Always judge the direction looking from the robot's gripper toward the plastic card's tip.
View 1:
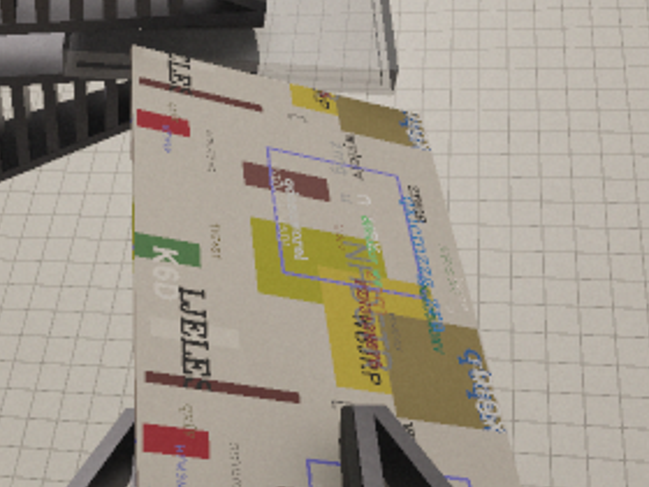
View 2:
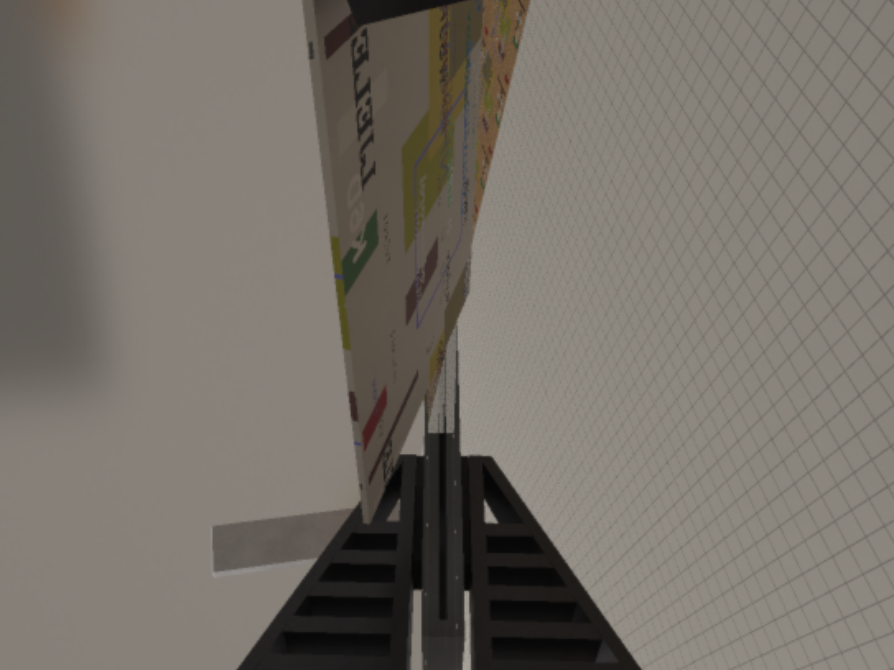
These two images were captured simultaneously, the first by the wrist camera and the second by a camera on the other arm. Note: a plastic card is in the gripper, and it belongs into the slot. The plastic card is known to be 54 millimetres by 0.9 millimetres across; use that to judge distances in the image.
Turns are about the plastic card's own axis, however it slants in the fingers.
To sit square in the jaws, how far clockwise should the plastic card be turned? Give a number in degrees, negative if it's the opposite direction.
-22
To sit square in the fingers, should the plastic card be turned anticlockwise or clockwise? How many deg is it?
Anticlockwise, 22°
